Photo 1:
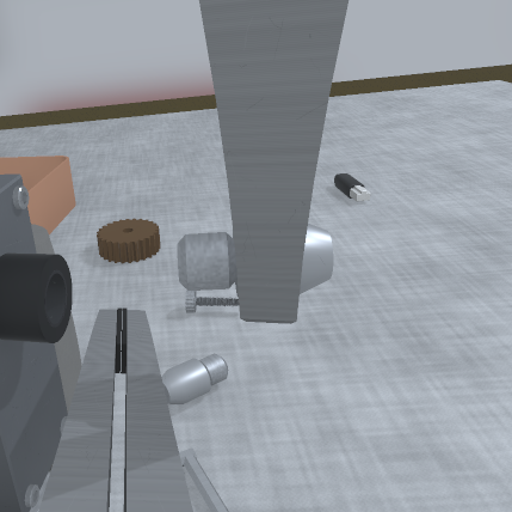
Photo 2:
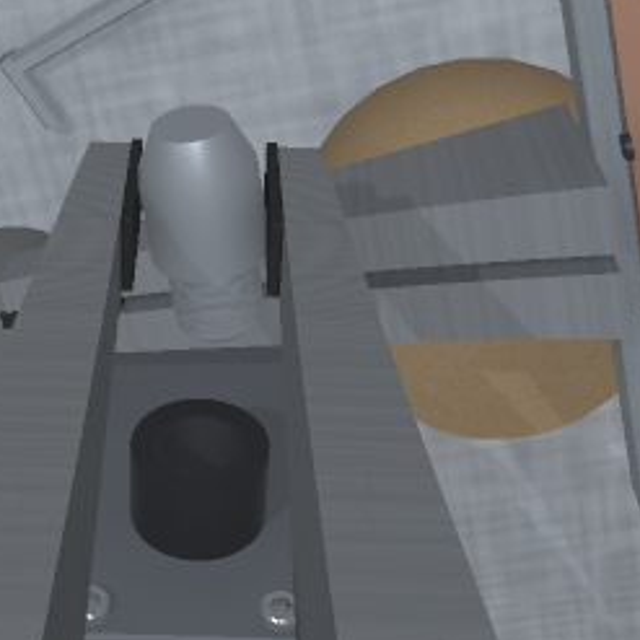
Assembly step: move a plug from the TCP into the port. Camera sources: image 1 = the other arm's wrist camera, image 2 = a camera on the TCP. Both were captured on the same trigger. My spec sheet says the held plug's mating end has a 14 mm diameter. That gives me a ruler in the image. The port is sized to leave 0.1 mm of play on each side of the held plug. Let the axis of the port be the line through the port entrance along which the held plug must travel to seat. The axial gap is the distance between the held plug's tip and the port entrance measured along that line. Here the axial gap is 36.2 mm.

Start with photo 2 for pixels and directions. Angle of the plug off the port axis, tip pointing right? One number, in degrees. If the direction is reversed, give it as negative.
9

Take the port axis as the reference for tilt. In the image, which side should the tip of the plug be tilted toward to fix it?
Left

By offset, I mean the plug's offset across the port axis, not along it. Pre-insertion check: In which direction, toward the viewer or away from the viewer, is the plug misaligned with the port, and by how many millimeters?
Toward the viewer, 13.5 mm

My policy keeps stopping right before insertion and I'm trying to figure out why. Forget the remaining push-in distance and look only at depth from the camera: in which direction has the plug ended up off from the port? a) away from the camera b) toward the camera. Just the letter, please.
b
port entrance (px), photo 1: (56, 298)
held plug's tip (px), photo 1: (178, 263)
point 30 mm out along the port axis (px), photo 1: (160, 303)
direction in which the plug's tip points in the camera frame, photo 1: [-0.99, 0.05, 0.13]
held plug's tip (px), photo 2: (222, 322)
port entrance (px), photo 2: (200, 444)
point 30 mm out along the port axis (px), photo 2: (204, 304)
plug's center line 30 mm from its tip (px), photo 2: (195, 157)
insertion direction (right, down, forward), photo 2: [-0.03, 0.91, 0.41]
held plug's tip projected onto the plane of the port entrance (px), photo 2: (215, 499)
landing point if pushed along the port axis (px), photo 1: (44, 259)

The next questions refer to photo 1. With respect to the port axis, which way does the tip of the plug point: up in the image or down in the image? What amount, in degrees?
down, 5°

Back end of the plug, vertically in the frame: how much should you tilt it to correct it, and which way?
5°, down
